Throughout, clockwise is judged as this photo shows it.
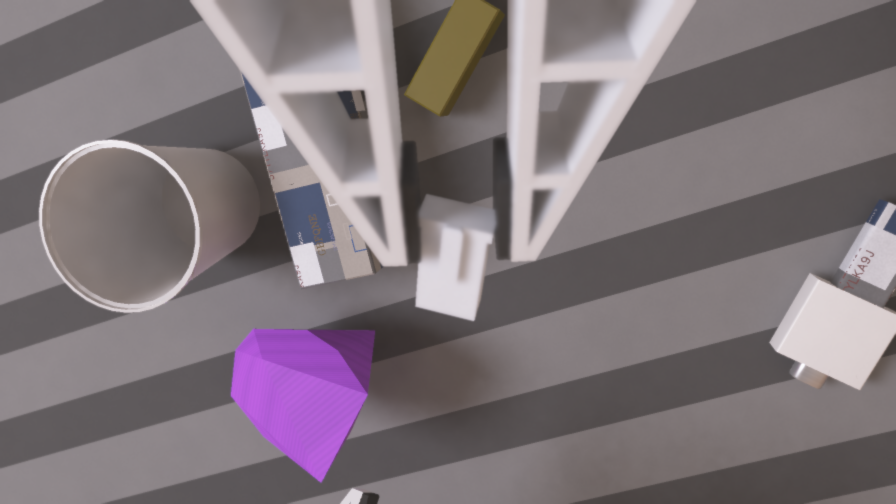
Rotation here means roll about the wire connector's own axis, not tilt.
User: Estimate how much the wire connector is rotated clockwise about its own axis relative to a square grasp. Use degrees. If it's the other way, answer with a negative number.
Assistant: 15.5
